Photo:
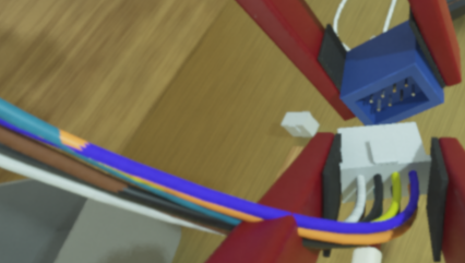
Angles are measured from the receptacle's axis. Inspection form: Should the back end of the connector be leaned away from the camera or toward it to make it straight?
The back end should be leaned 6.4° away from the camera.

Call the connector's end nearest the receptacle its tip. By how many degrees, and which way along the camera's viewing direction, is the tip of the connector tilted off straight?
6.4° away from the camera

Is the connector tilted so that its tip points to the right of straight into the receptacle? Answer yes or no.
no

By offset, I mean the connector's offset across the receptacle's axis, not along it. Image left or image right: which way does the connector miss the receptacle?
Image left

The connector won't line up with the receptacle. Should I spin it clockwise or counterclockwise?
Spin it 34.2° counterclockwise.

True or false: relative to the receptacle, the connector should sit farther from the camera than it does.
True
